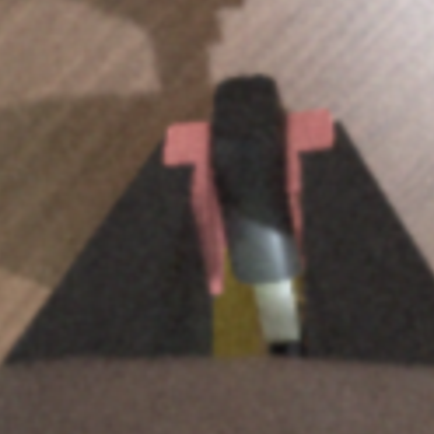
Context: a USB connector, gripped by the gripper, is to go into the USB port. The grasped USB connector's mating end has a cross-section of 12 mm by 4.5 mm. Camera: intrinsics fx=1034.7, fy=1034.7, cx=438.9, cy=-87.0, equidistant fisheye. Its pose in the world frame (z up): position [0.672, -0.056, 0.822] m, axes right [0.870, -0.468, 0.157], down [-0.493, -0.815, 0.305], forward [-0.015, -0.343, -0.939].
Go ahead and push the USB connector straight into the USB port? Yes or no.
Yes. It's lined up and straight, so guide it straight in.

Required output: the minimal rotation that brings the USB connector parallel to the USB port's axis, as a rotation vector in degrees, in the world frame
[0, 0, 0]

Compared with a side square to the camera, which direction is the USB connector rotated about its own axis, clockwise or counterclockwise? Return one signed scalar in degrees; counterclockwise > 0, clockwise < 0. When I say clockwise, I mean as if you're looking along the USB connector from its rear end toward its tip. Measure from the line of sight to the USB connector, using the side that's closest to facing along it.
-5.1

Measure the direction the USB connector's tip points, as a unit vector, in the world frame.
[-0.42, -0.91, 0.00]

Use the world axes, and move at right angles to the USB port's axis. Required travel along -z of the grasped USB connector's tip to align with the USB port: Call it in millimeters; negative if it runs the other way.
0.0

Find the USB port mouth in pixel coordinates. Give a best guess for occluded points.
[285, 331]

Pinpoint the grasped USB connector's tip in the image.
[281, 313]

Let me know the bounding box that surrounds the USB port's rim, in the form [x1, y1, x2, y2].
[265, 300, 306, 364]

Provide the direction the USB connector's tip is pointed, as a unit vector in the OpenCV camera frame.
[0.06, 0.95, 0.32]

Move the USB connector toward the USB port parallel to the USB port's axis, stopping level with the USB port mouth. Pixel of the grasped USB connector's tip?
[285, 331]

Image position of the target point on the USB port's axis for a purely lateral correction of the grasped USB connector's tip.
[281, 312]

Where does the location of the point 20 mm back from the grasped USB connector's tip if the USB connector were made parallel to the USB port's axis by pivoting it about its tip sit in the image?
[258, 188]

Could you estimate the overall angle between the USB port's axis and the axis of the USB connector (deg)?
0.0
